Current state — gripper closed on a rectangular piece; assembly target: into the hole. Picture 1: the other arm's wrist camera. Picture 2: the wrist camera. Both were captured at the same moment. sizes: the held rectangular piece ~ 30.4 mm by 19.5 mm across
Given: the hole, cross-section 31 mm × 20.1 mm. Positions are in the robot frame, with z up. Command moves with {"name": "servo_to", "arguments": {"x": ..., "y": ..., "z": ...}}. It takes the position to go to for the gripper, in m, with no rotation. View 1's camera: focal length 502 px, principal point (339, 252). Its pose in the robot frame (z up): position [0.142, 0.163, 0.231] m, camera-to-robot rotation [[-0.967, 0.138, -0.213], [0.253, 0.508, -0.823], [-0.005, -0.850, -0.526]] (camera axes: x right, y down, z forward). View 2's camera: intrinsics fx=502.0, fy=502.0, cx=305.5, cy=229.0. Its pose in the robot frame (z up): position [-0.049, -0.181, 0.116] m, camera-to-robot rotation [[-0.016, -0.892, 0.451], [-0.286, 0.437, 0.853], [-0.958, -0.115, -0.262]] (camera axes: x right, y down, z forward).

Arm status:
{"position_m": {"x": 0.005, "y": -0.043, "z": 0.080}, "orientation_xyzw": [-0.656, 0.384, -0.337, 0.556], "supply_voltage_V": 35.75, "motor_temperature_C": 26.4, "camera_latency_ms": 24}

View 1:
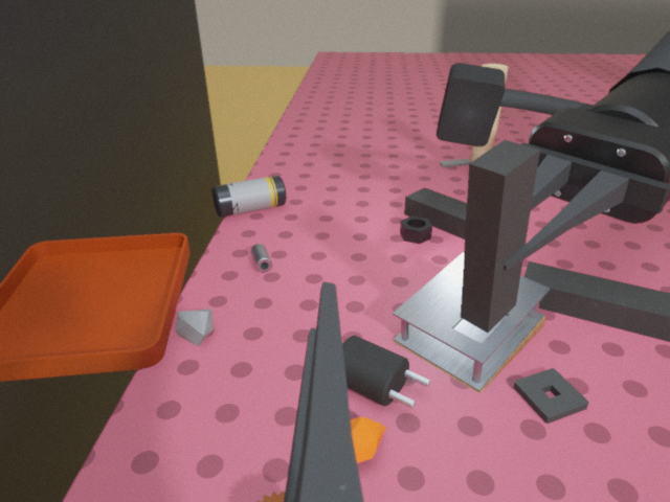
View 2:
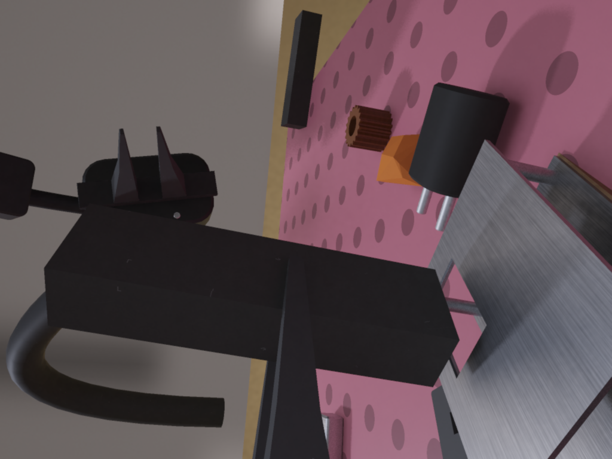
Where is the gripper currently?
{"x": 0.005, "y": -0.043, "z": 0.080}

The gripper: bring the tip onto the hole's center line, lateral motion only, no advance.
{"name": "servo_to", "arguments": {"x": 0.009, "y": -0.043, "z": 0.080}}

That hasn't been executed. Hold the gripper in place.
{"name": "servo_to", "arguments": {"x": 0.005, "y": -0.043, "z": 0.080}}
